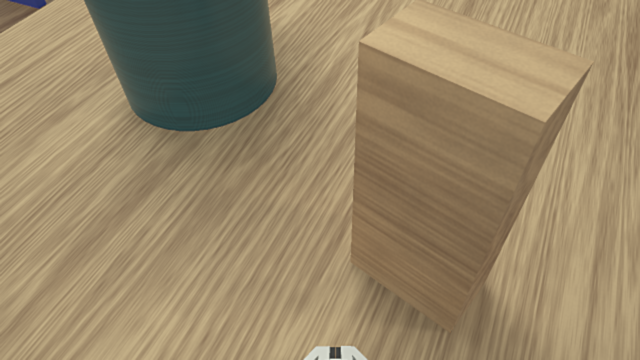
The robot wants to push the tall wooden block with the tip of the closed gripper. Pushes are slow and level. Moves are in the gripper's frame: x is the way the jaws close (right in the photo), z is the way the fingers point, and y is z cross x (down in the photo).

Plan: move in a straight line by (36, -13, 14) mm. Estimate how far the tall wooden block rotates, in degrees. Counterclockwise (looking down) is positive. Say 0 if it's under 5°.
20

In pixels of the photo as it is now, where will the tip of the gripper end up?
(445, 297)

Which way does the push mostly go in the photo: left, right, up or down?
right

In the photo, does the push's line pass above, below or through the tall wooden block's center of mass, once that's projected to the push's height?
Below it

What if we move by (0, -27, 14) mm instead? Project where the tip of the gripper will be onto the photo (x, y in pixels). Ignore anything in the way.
(333, 255)
